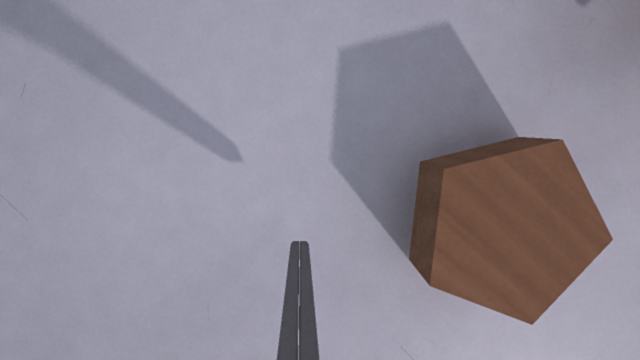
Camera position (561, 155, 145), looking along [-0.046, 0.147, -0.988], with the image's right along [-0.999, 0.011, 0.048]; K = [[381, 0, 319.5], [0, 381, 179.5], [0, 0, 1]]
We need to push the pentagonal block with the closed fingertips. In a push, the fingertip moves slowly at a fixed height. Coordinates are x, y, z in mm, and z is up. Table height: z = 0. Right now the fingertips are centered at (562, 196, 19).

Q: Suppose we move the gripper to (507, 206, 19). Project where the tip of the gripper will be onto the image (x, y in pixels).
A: (457, 267)

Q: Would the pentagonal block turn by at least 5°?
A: Yes.

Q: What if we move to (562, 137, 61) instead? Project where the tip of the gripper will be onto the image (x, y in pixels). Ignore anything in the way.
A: (293, 35)
